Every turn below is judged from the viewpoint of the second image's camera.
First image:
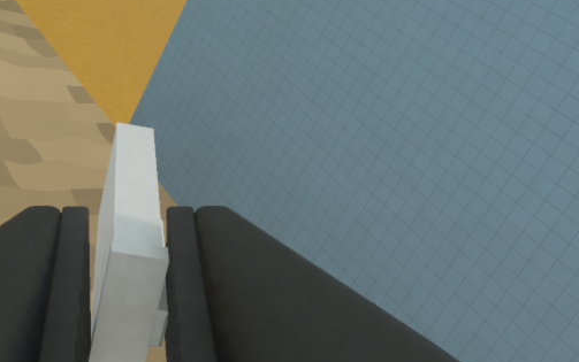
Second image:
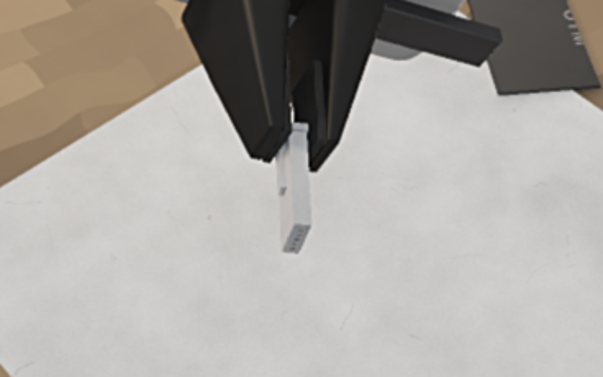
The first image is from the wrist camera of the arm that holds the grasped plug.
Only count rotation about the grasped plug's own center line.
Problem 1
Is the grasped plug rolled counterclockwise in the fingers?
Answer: yes
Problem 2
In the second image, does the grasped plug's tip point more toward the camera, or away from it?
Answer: toward
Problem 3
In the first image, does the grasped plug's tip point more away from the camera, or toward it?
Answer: away
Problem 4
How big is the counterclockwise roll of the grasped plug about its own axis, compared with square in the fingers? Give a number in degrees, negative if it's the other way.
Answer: +10.7
